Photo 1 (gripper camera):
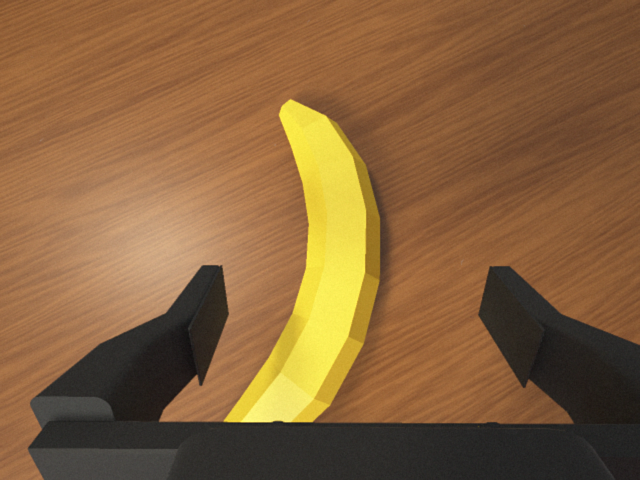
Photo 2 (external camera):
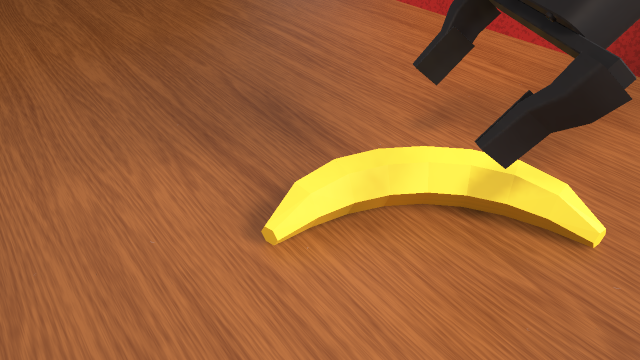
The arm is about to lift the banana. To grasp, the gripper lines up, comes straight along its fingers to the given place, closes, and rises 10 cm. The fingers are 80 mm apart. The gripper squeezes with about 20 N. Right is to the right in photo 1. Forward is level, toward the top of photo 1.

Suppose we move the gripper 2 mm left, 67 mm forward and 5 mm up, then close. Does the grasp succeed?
No.

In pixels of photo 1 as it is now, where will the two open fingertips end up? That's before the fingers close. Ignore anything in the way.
(228, 92) and (462, 92)
